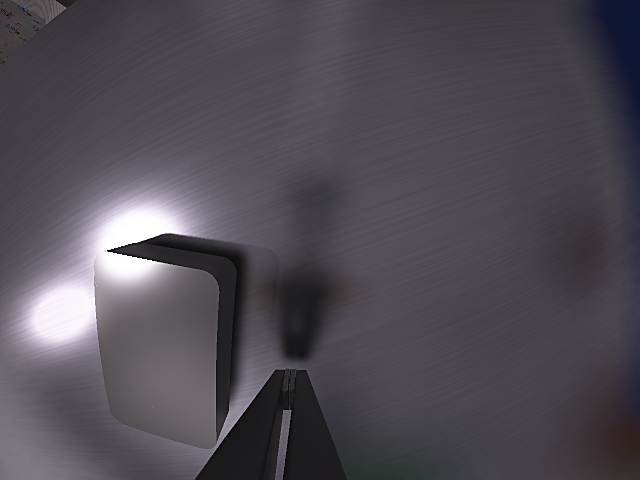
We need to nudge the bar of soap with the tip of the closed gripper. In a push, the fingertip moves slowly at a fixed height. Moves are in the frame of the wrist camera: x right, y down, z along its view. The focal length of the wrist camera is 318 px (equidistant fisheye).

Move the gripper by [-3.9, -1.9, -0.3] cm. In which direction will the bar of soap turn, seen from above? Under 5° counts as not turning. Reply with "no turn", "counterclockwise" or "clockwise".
counterclockwise

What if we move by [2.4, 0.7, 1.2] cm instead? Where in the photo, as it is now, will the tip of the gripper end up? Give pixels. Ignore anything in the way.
[349, 380]

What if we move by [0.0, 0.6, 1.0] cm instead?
[293, 379]

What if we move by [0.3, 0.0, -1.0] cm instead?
[296, 389]
